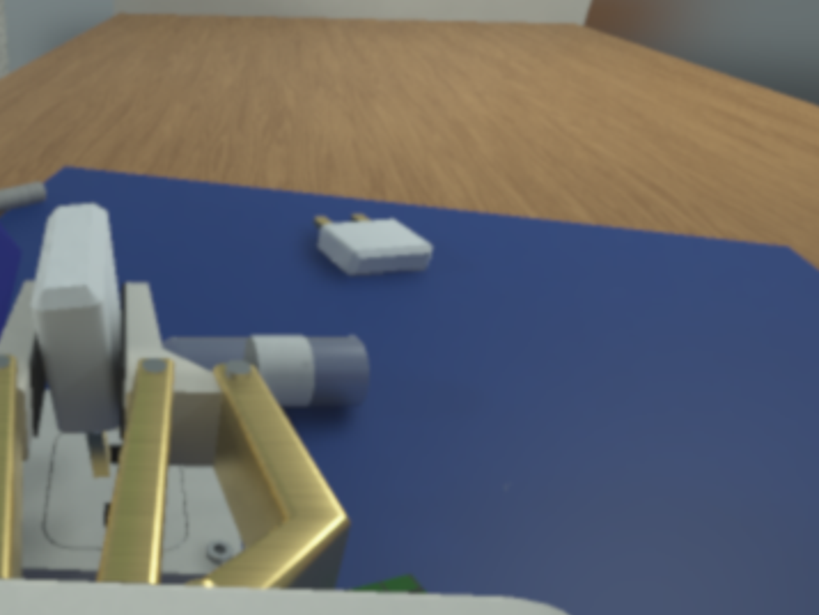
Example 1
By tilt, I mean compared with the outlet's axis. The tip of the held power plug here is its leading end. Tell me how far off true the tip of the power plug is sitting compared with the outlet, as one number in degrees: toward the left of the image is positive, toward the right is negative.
-7°

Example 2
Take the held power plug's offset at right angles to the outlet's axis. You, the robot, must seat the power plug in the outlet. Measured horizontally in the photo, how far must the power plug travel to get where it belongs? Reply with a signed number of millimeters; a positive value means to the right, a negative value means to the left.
+3.3 mm

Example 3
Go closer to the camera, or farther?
Closer.

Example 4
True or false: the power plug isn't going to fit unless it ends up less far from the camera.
True

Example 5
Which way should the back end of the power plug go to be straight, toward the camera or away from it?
Away from the camera, by 4°.

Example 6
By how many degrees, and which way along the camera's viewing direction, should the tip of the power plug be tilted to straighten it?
4° toward the camera
